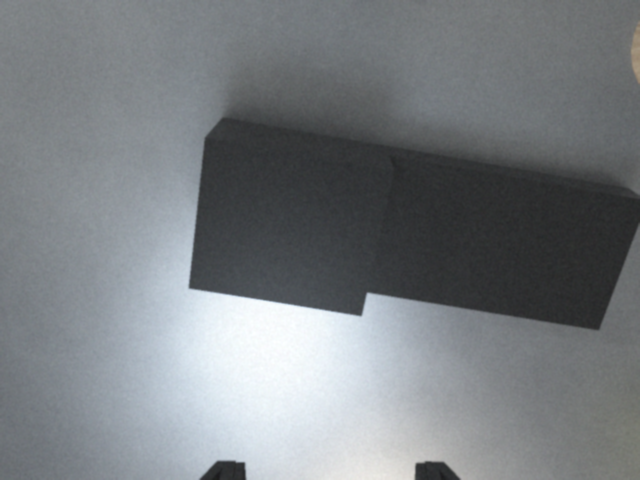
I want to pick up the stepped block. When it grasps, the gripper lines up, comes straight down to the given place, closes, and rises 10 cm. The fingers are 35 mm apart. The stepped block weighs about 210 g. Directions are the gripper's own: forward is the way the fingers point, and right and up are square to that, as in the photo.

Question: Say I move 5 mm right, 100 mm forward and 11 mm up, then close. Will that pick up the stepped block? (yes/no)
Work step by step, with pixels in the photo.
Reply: Open fingertips: (295, 251) and (395, 251)
Their height above the table: 42 mm
Way in: clear.
Between the pads: nothing. They close 4 mm short of it.
Answer: no
